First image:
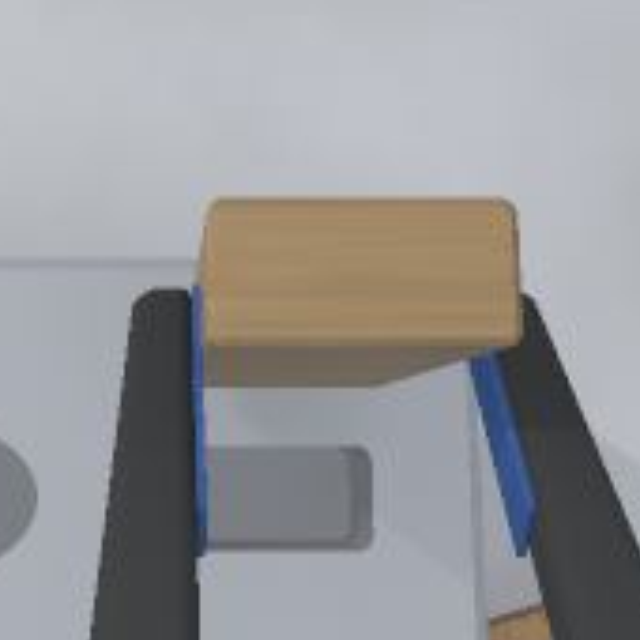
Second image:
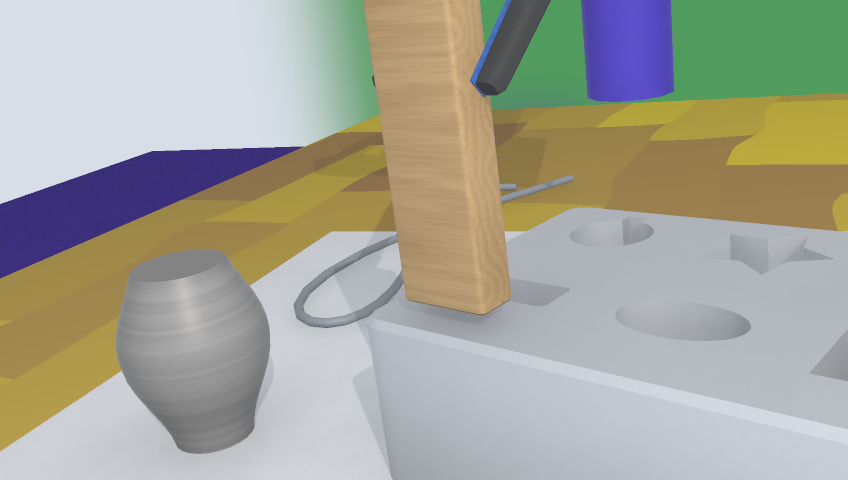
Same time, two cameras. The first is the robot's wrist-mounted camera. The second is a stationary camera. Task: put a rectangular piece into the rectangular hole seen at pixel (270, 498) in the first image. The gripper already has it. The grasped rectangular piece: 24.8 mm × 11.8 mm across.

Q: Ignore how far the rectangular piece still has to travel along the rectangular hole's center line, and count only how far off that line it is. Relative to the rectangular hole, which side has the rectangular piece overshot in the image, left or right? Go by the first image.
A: Right
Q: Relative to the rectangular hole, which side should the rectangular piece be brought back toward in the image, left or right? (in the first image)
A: Left
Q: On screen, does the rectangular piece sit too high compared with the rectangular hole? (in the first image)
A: Yes
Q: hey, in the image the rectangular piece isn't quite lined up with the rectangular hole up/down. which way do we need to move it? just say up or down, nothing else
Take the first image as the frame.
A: down
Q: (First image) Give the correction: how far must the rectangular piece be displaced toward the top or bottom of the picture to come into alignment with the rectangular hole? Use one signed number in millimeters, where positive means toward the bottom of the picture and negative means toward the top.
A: +20 mm
